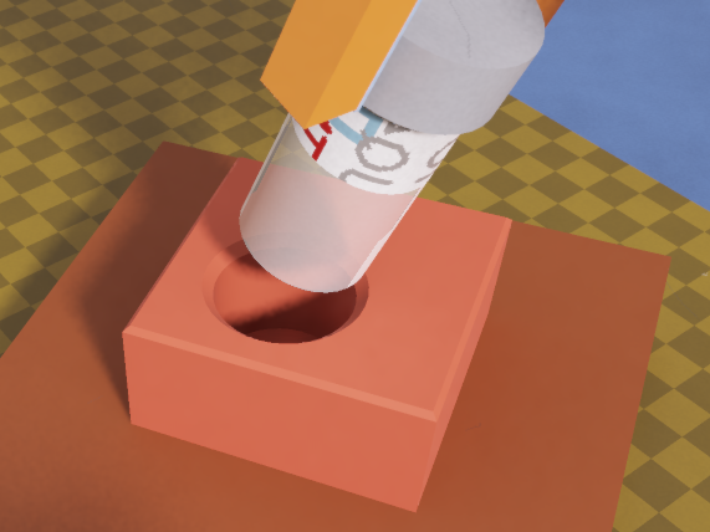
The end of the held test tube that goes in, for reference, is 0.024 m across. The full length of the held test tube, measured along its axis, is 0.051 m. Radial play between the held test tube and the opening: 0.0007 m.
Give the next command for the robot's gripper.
Swing the held test tube's tail end 19 deg to the left and 7 deg further from the camera, pivoting on its tip. Move the held test tube 2.6 mm to the left and 3.5 mm nearer to the camera. Then slide it straight in.
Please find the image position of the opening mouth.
[285, 285]
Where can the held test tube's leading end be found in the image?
[302, 240]
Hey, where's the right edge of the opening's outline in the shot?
[357, 289]
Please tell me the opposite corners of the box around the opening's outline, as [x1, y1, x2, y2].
[213, 239, 357, 335]
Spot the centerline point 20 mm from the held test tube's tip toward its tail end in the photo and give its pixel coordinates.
[351, 158]
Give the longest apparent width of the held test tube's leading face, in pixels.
124 px
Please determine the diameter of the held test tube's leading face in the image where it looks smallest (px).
86 px
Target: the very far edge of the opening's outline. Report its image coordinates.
[288, 239]
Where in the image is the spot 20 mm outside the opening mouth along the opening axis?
[290, 191]
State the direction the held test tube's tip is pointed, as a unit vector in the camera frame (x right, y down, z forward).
[-0.28, 0.49, 0.83]
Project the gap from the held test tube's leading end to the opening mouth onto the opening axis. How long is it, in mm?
7.4 mm
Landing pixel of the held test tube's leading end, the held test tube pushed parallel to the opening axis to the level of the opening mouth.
[300, 272]
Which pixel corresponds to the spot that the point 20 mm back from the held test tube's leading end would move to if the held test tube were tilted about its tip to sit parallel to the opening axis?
[310, 140]
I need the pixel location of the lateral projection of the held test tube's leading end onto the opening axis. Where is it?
[287, 252]
